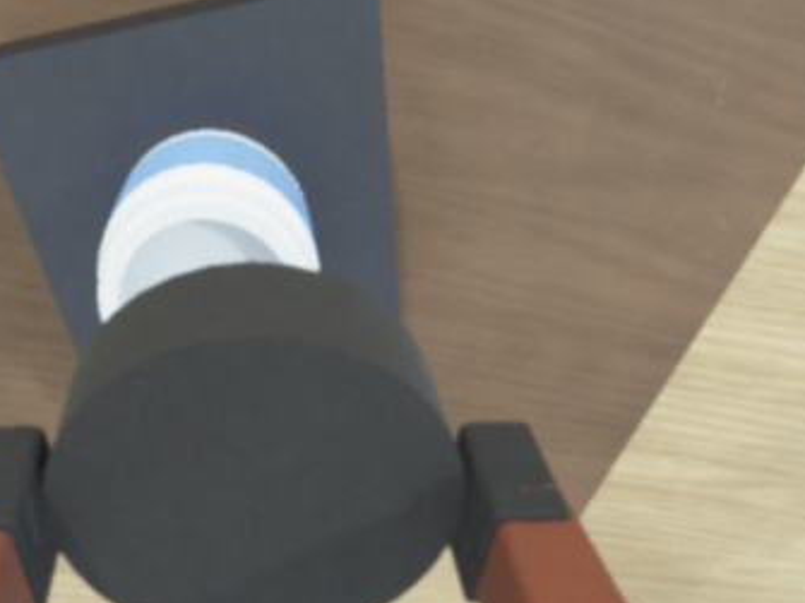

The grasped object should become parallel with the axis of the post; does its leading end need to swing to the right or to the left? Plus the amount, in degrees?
0.8° right
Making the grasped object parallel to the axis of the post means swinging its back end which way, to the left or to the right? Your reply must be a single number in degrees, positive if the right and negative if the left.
-0.8
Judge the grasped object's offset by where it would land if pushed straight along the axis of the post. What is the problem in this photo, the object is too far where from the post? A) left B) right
B
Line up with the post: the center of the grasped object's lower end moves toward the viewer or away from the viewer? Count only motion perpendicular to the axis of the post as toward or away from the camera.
away
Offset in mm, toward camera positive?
13.1 mm
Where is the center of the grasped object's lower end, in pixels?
(254, 437)
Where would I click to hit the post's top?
(208, 311)
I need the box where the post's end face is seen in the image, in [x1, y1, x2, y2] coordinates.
[102, 201, 311, 401]
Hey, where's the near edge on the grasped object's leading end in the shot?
(268, 260)
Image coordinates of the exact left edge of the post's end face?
(102, 304)
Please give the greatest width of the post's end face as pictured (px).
212
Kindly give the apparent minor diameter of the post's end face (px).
197
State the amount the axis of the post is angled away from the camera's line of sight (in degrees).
24.7
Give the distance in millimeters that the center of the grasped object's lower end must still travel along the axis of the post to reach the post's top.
70.4 mm
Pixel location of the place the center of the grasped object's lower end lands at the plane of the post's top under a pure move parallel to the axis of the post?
(251, 257)
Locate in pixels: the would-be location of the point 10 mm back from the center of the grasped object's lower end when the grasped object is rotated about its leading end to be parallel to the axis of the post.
(255, 478)
